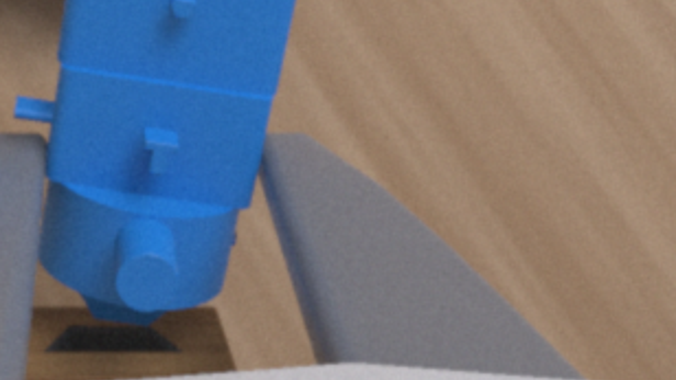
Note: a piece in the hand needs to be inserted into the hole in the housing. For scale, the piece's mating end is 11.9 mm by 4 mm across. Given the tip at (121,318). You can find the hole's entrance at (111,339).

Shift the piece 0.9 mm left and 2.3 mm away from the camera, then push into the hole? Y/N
No. That move goes the wrong way. Swing the piece's rear end 7° left, pivoting on its tip. Turn it 4° counterclockwise, as seen from its rear end. Shift the piece 0.9 mm left and 2.3 mm toward the camera. Then push it straight in.
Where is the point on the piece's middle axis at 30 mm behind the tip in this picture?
(166,70)
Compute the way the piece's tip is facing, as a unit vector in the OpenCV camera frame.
[-0.16, 0.94, 0.29]
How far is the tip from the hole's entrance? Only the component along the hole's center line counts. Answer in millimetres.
1.5 mm
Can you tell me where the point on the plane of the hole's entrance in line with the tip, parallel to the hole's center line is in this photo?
(120,329)
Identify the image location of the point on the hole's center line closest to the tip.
(112,327)
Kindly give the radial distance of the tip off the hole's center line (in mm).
2.5 mm
